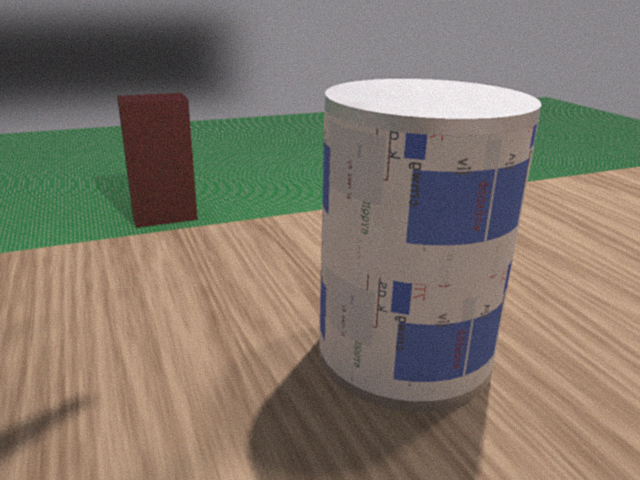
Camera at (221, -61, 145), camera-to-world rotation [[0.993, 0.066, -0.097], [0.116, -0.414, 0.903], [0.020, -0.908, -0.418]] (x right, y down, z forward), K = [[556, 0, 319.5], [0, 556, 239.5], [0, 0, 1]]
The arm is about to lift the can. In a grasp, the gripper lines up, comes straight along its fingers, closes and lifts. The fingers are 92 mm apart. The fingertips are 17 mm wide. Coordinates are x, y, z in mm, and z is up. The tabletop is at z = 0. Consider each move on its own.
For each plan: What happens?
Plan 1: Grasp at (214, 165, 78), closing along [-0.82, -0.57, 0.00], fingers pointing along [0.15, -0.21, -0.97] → It slips out as the fingers close.
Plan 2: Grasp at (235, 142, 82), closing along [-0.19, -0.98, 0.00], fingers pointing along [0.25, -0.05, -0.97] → It's held firmly, and lifts cleanly.
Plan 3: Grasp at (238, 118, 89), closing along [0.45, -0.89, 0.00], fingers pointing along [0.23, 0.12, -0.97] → A finger hits the can on the way in.
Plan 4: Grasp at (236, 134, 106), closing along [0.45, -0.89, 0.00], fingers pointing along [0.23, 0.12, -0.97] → It's held firmly, and lifts cleanly.
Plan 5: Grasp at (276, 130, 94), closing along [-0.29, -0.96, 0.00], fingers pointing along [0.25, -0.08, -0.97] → It slips out as the fingers close.
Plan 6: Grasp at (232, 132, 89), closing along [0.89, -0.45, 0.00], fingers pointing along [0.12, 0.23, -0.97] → It's held firmly, and lifts cleanly.
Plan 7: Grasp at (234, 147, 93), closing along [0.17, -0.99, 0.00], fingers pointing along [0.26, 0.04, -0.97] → It's held firmly, and lifts cleanly.
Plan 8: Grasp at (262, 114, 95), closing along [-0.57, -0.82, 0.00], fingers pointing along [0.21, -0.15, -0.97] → It slips out as the fingers close.
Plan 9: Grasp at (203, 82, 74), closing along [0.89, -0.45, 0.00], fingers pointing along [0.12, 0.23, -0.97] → The fingers miss it, and close on air.
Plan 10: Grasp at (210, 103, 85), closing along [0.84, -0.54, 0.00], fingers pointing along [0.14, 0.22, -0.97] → The fingers miss it, and close on air.
